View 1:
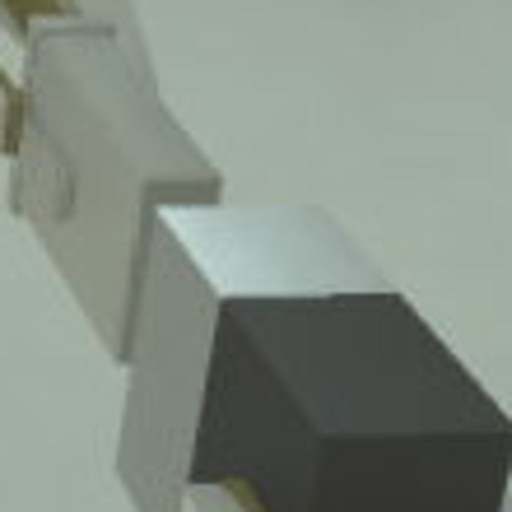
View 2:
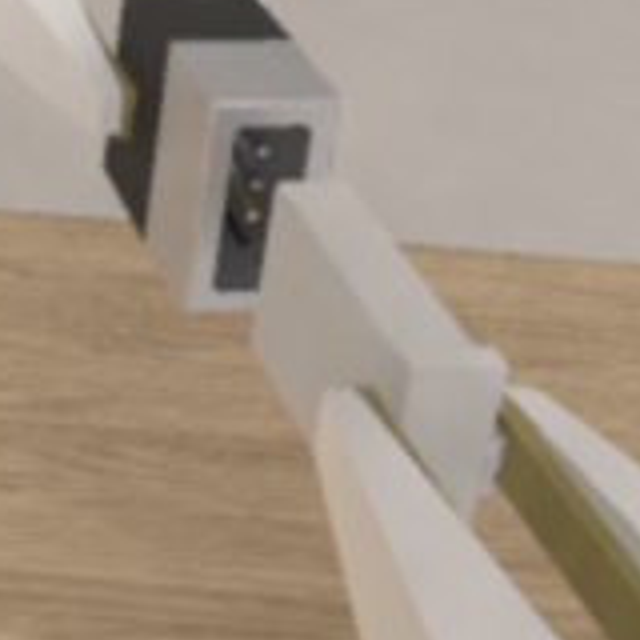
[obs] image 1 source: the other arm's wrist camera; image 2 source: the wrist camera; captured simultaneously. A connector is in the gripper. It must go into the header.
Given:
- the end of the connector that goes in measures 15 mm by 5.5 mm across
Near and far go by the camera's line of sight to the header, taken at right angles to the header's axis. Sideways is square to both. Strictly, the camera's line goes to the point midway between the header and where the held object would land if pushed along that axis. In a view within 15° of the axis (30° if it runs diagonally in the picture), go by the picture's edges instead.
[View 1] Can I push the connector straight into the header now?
Yes. It's lined up and straight, so guide it straight in.
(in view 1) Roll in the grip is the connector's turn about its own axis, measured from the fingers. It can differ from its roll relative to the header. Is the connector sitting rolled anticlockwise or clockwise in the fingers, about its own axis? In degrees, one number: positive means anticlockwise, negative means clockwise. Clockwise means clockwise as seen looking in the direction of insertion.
0
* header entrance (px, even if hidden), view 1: (213, 337)
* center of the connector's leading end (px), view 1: (168, 274)
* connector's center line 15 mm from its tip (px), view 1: (93, 166)
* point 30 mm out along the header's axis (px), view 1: (61, 120)
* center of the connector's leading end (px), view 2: (297, 264)
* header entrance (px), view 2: (261, 210)
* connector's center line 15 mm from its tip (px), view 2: (379, 386)
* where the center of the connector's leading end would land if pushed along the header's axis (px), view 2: (261, 210)
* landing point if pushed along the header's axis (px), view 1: (213, 337)
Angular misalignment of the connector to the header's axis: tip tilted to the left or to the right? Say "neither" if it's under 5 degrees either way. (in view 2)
neither
